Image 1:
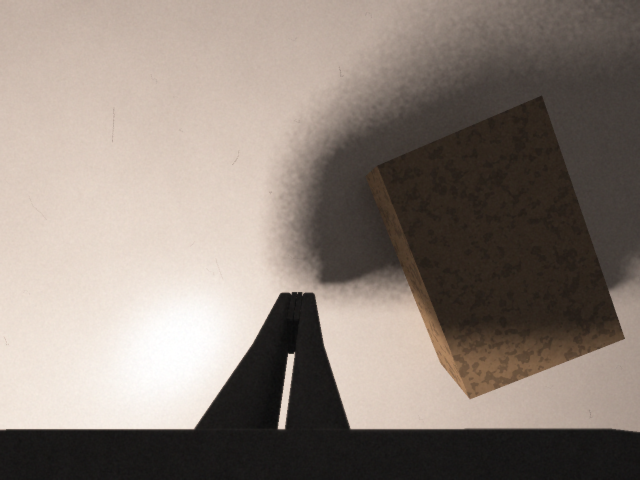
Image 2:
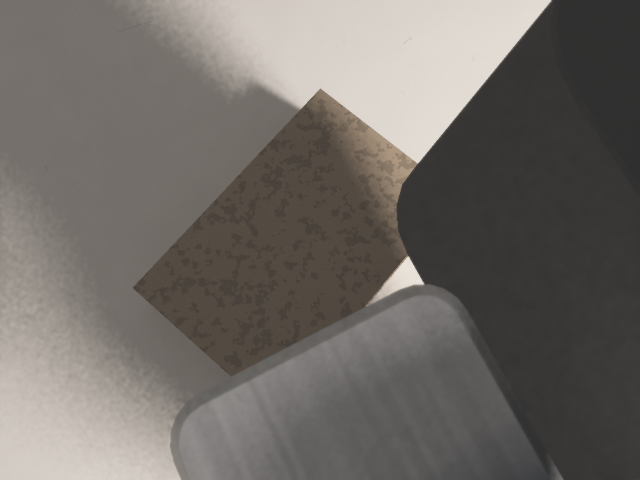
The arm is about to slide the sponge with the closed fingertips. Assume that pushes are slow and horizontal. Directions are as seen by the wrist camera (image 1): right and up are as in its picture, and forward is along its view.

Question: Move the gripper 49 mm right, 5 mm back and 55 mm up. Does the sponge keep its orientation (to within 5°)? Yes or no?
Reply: No

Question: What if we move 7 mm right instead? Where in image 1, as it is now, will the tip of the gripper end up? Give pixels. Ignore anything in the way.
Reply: (314, 307)
